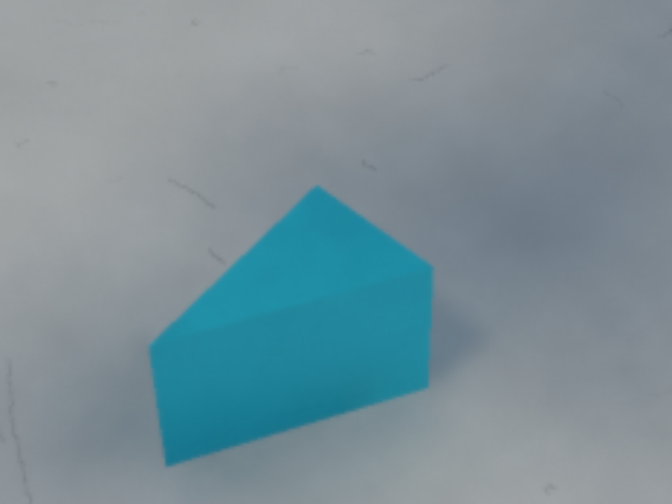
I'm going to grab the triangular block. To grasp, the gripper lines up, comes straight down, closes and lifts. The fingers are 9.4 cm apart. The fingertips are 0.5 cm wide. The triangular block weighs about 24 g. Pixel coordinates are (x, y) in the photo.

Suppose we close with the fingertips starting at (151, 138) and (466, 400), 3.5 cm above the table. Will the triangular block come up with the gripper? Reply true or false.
false
